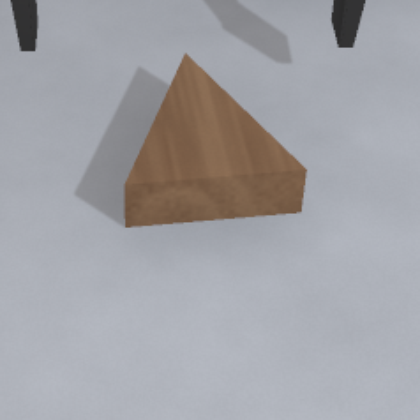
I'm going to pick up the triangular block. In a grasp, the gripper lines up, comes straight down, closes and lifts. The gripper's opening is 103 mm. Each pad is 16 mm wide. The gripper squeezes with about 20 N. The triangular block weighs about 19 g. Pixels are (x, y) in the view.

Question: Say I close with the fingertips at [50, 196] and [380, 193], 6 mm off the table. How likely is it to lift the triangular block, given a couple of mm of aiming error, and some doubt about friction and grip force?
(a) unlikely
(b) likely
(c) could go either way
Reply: b
